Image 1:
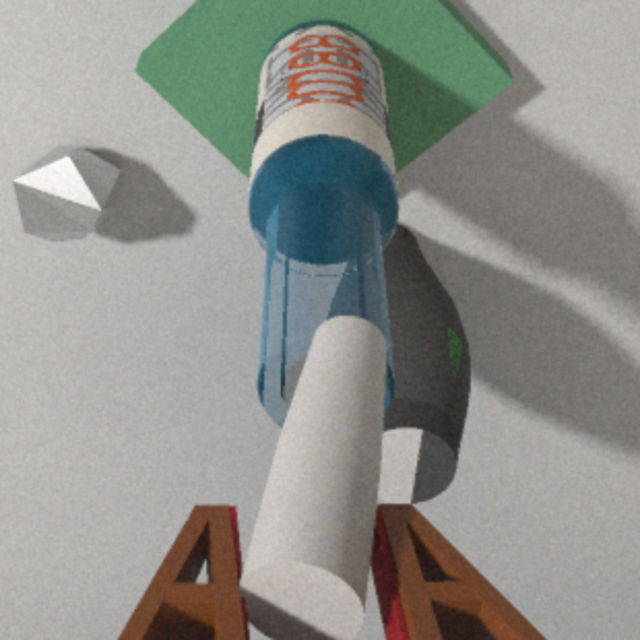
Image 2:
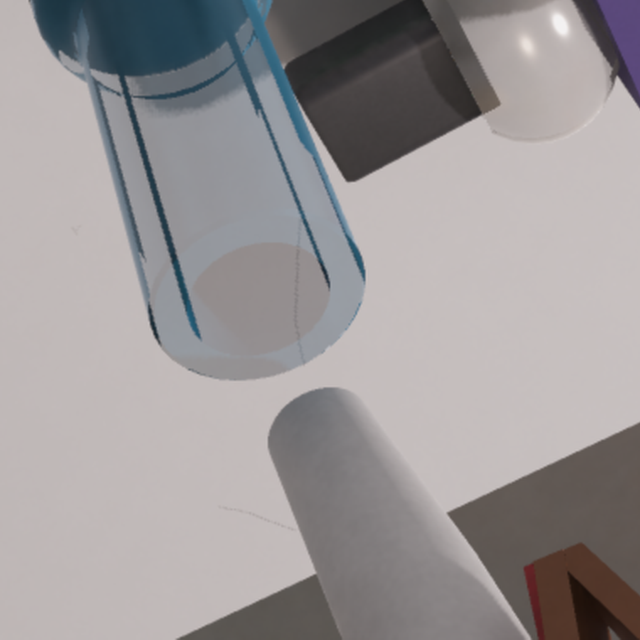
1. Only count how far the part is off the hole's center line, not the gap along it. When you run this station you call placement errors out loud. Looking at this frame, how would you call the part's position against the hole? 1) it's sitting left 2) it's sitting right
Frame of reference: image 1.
2
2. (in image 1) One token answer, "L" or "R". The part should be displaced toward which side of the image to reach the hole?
L
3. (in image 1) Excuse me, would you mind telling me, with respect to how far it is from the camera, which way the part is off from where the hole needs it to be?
Too near the camera
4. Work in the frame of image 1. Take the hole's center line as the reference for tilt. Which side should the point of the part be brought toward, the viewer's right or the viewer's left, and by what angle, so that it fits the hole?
The viewer's left, 8.2°
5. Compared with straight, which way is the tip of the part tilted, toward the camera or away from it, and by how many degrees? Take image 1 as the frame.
Toward the camera, 3.0°
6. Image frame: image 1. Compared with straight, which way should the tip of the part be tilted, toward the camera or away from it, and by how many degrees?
Away from the camera, 3.0°
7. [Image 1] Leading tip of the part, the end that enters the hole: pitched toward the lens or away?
Toward the lens
